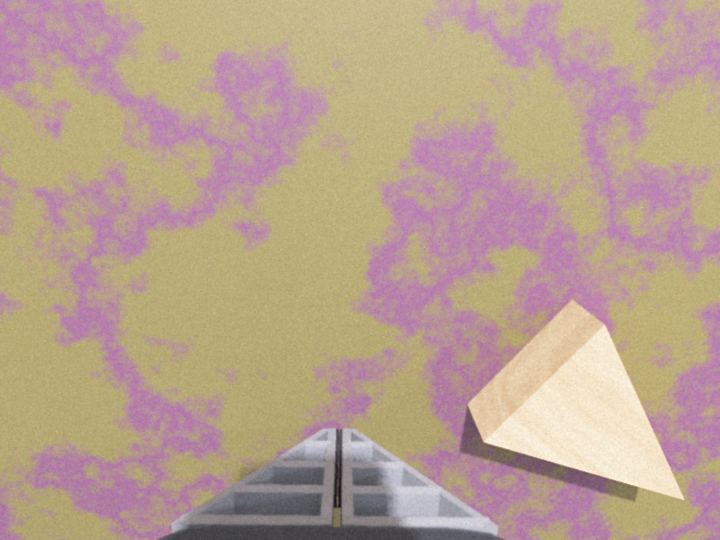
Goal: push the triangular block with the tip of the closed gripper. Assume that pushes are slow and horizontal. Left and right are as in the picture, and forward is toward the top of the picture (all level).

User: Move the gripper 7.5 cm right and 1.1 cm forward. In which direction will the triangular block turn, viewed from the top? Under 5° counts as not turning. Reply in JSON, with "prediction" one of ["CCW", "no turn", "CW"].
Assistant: {"prediction": "no turn"}
